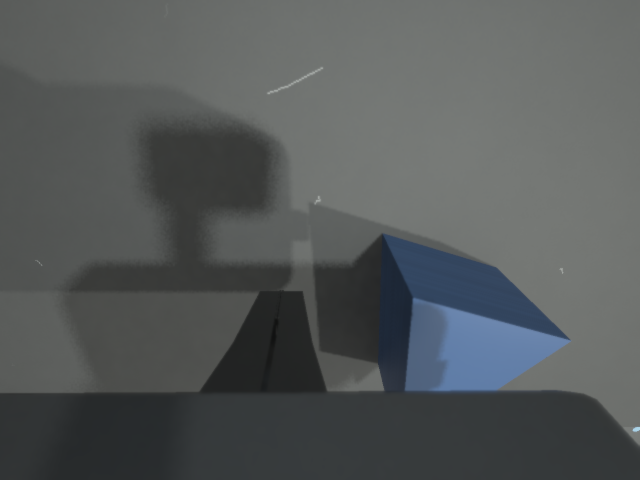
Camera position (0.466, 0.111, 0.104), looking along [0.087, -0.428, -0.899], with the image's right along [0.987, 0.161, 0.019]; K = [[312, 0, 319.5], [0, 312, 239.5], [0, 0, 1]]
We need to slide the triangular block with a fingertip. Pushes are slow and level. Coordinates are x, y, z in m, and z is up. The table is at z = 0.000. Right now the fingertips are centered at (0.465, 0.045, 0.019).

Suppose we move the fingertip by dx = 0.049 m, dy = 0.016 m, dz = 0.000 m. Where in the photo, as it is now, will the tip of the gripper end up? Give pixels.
(436, 282)

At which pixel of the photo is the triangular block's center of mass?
(434, 326)

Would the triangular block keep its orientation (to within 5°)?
No.
